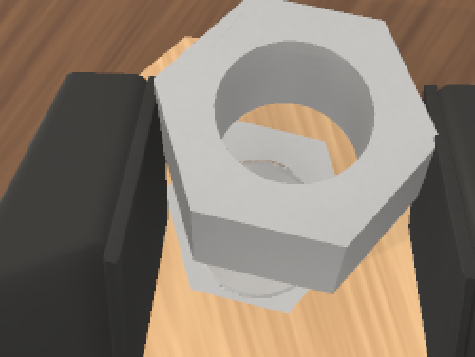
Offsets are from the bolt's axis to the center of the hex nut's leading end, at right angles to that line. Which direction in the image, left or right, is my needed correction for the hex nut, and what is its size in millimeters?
Left, 3 mm
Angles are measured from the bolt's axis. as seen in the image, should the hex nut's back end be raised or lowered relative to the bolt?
it should be lowered.
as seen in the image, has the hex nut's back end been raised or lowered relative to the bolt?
it's been raised.
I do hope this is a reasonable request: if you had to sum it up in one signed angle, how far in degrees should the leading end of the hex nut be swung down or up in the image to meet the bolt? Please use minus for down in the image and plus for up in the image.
+26°
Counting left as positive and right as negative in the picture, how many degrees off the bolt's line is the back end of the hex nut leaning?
-2°
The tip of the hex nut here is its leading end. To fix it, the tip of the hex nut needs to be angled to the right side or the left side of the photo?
It needs to be angled to the right side.
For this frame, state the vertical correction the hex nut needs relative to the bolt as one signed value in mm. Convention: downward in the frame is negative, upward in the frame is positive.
-7 mm
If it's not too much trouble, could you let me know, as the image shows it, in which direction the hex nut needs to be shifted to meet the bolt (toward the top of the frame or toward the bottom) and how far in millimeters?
Toward the bottom of the frame, 7 mm
